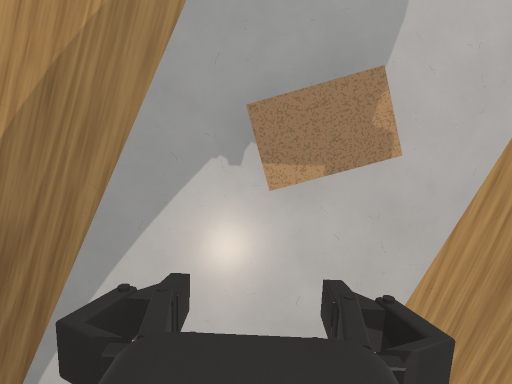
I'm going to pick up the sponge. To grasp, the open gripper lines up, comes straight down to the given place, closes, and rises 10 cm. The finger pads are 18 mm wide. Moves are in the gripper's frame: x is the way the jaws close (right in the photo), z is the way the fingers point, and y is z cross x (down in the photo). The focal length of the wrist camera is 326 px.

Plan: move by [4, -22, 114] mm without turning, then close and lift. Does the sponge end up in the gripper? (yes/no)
no

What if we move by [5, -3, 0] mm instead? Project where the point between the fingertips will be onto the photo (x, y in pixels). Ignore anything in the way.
[266, 289]

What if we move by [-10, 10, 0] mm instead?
[233, 314]

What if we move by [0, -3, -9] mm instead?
[255, 297]

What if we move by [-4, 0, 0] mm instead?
[246, 294]
